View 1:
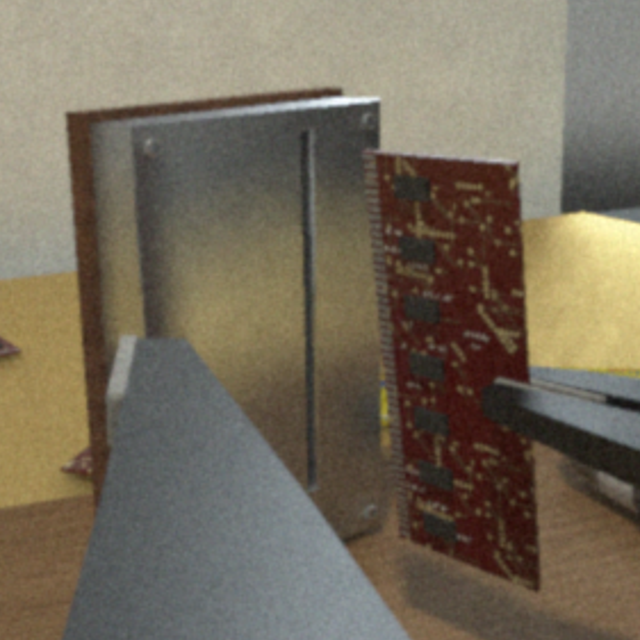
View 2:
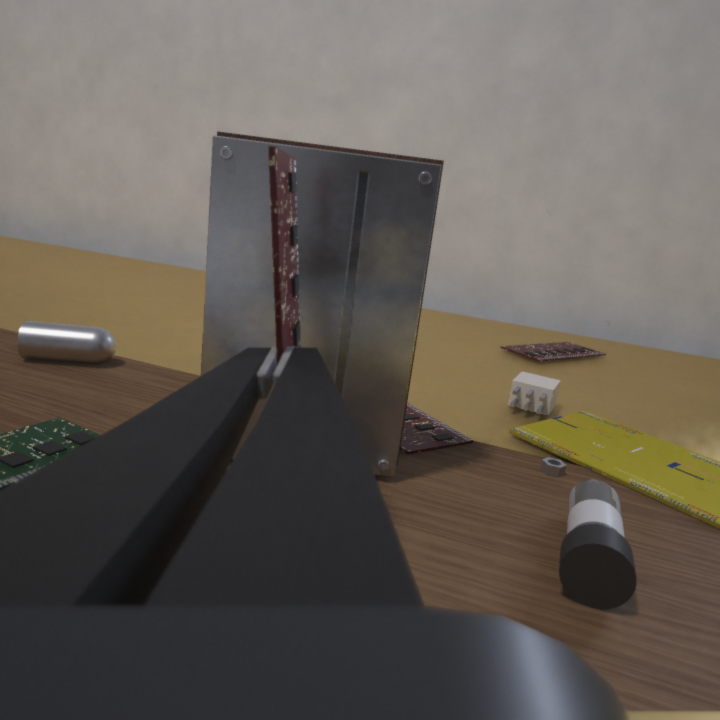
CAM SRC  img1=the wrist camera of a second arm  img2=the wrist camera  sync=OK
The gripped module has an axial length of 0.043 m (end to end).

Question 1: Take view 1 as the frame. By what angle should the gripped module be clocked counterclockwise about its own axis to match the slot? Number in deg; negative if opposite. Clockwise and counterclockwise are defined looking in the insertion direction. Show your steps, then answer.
Across its leading end, its midline runs from (365,161) to (400,526)
Matched to the slot, that would run from (382,157) to (384,534)
So it's rolled about 7° counterclockwise
Answer: -7
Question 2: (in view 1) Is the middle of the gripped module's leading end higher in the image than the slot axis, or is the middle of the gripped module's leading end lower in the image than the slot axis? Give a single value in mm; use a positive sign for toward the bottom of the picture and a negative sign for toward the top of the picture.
4.8
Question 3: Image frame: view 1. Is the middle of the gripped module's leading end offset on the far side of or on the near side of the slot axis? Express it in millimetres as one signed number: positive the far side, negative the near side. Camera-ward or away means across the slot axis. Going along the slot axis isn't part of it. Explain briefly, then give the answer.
Leading end at (383,353), slot at (310,316)
Gap along the axis ≈ 42.8 mm
Pushed straight in, it lands at (268,324)
Its miss has a component of 39.2 px to the near side
Scale that way ≈ 2.69 px/mm
Offset = 39.2 / 2.69 = 14.6 mm
Answer: -14.6
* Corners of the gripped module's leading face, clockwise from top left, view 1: (362,162), (367,160), (402,525), (398,527)
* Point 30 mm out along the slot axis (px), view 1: (389,335)
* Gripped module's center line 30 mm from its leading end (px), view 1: (481,378)
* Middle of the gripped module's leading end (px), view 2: (297,323)
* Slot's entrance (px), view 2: (348,307)
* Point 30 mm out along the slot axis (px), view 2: (346,323)
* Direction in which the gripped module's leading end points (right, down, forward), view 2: [0.00, -0.27, 0.96]
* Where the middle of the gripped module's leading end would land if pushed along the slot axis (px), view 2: (309,301)
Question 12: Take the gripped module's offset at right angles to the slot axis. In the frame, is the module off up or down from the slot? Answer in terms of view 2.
up
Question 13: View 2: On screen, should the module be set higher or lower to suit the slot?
lower
